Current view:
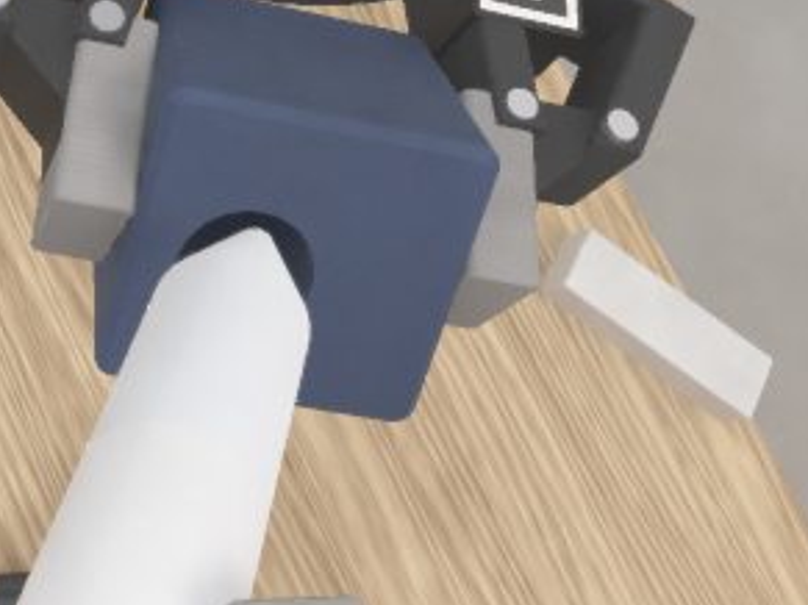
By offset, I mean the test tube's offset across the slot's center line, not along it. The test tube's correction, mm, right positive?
-2.1 mm
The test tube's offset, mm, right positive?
2.1 mm
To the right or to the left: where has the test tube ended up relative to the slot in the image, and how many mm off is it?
To the right, 2.1 mm
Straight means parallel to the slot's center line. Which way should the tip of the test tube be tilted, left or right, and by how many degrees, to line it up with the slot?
Left, 17.3 degrees
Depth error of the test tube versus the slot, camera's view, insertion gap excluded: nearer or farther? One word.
nearer
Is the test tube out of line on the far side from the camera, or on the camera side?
On the camera side, 10.4 mm.
